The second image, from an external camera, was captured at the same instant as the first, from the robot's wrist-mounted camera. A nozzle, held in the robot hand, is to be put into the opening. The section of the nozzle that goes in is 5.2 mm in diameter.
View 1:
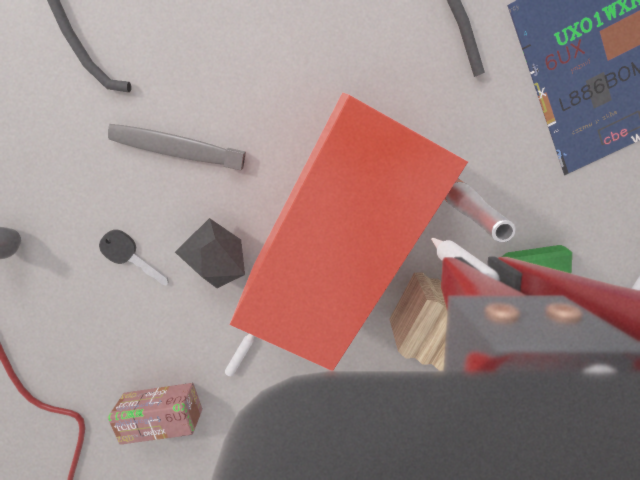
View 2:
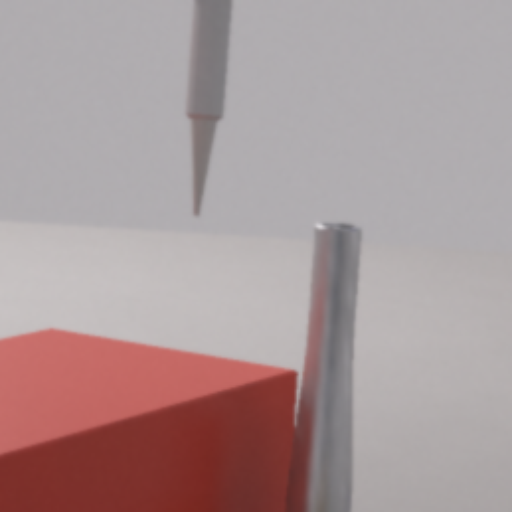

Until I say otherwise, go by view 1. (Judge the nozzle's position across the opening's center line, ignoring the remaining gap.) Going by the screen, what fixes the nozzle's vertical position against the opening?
Bring it higher
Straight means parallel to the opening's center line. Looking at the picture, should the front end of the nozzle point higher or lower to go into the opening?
higher
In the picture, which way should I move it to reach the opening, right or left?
right
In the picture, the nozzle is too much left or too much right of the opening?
Too much left
